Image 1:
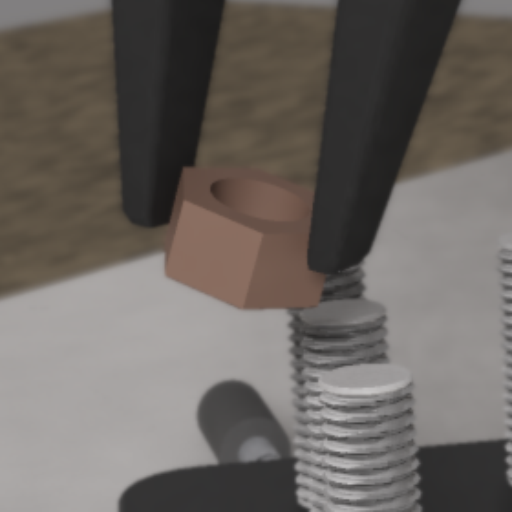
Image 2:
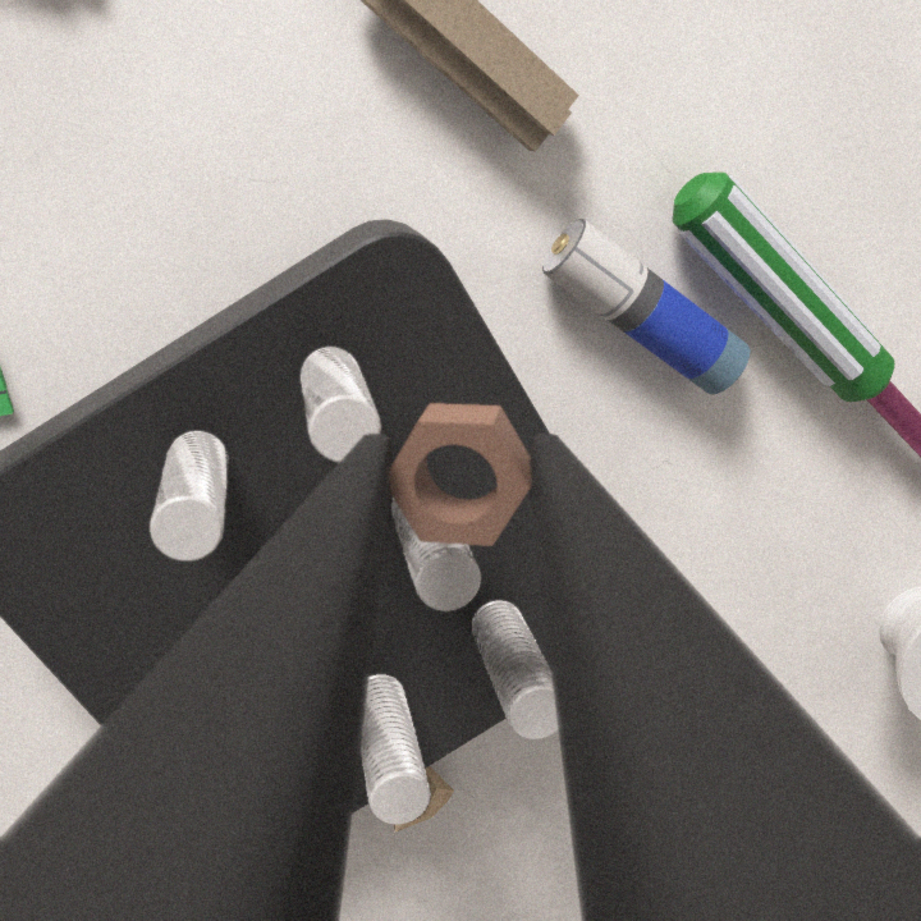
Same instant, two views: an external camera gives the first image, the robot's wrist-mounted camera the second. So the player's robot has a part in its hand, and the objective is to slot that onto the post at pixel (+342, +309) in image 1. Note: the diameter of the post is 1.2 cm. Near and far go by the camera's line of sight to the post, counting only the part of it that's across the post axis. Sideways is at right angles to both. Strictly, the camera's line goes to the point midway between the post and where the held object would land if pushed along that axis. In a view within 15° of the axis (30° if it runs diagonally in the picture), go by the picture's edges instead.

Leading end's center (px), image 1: [239, 274]
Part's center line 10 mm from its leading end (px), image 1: [259, 201]
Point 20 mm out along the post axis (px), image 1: [335, 160]
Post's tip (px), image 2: [448, 582]
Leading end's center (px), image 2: [465, 462]
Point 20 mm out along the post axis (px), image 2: [471, 637]
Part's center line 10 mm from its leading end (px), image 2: [455, 484]
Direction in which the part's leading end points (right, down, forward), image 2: [0.15, -0.32, 0.93]
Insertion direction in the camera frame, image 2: [-0.19, -0.33, 0.93]
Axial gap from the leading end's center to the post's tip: 10.8 mm
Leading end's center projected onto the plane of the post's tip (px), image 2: [453, 441]
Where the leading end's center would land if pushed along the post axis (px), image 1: [244, 360]
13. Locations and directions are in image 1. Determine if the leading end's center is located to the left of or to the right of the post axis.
Left
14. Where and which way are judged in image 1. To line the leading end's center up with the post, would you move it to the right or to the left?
Right
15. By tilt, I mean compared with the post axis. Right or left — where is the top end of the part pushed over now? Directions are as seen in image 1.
It is pushed over to the right.
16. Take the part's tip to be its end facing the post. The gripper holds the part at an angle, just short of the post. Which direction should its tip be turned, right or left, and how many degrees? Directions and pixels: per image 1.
Right, 17 degrees
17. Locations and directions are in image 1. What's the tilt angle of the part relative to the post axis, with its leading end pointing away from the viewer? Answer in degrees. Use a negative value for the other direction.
+10
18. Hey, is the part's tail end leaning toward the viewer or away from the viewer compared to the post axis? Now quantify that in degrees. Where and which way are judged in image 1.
Toward, 10°
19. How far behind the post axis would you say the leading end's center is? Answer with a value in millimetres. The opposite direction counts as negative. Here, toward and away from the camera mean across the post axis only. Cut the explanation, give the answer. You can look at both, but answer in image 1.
-22.9
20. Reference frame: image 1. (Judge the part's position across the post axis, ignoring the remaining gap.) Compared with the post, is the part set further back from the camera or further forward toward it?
Further forward
